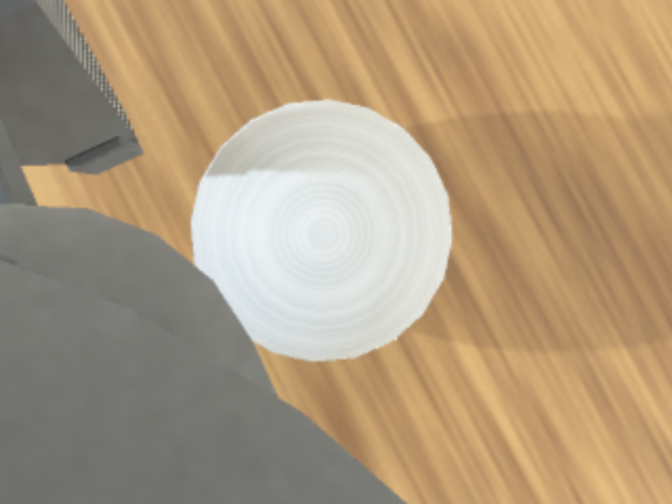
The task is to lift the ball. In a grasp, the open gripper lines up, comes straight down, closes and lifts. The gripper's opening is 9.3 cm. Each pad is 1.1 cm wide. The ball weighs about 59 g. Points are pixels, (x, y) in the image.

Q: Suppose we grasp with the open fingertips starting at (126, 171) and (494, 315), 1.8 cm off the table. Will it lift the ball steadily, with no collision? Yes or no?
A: Yes
